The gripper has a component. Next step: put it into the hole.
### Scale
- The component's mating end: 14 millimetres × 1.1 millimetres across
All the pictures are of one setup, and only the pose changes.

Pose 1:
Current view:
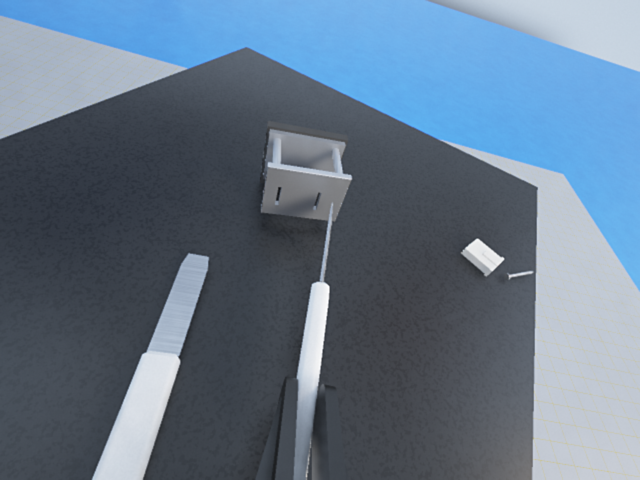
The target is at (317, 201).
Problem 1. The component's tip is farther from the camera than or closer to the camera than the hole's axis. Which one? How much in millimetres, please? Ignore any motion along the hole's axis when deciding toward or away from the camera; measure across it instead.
2.7 mm closer
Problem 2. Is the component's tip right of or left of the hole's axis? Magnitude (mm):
8.7 mm right
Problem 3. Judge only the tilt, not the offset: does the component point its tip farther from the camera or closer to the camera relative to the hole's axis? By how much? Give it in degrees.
2° farther
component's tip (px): (332, 209)
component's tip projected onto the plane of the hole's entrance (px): (330, 196)

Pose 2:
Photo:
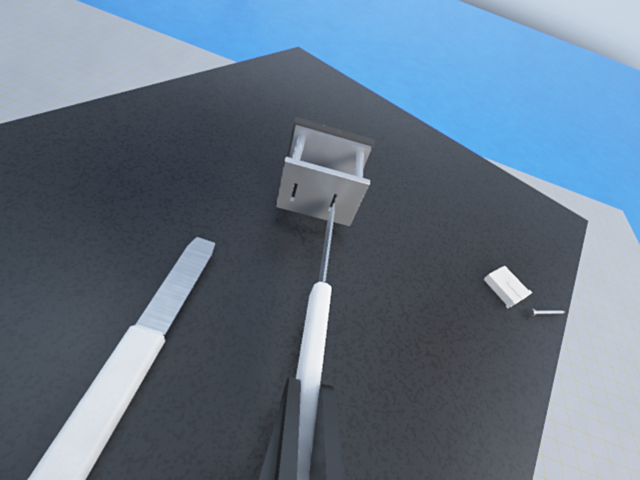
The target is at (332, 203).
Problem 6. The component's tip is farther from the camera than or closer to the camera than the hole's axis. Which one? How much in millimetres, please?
0.0 mm
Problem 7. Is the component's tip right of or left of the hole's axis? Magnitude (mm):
0.0 mm
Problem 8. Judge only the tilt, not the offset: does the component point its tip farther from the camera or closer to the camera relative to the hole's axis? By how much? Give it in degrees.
0°
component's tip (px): (331, 209)
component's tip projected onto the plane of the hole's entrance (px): (332, 203)

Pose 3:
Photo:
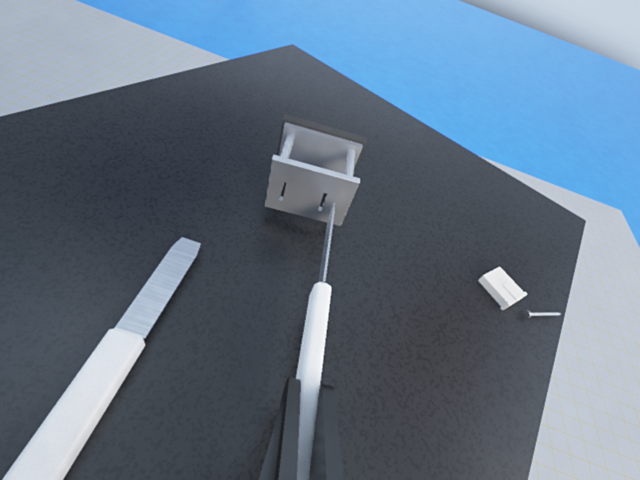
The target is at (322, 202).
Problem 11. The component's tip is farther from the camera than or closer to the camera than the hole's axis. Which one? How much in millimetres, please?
3.3 mm farther
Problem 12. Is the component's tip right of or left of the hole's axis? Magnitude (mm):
6.2 mm right
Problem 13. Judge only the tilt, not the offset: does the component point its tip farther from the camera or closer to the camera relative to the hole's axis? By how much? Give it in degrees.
0°
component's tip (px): (331, 209)
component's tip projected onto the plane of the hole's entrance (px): (332, 207)

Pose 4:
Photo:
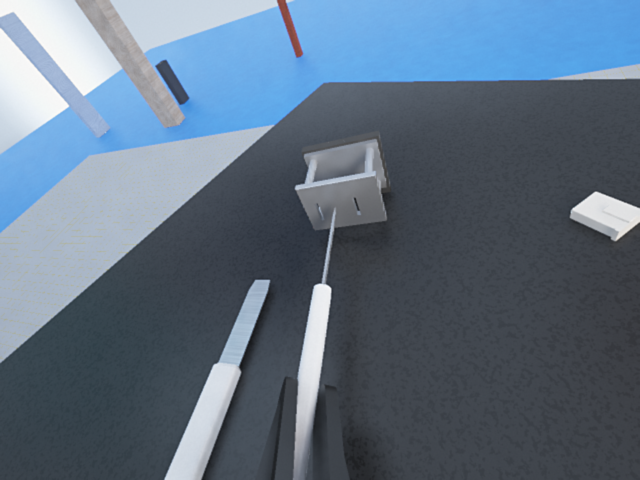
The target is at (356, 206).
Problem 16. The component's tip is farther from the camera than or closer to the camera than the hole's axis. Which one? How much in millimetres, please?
0.0 mm
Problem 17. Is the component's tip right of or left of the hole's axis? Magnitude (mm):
13.0 mm left
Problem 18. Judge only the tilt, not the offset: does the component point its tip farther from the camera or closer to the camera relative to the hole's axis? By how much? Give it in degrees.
2° farther
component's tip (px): (334, 214)
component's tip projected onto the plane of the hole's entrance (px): (336, 204)

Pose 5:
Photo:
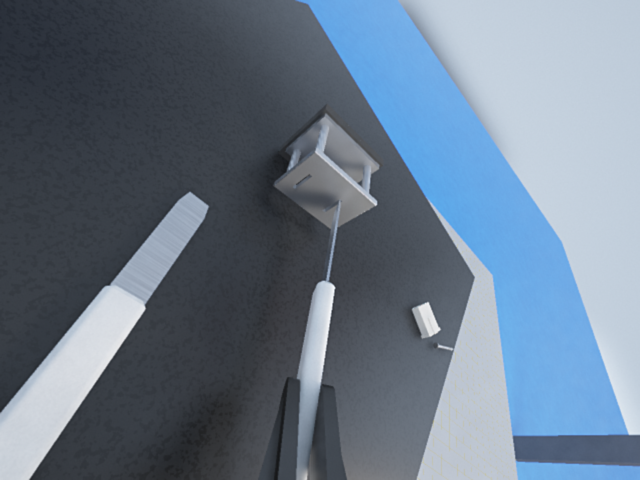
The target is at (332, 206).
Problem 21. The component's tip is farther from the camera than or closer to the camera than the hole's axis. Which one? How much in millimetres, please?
3.6 mm closer
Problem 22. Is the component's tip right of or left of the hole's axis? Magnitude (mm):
3.3 mm right
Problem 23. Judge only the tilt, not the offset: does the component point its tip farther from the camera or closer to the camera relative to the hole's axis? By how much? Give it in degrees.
0°
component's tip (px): (337, 205)
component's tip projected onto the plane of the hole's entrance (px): (338, 202)
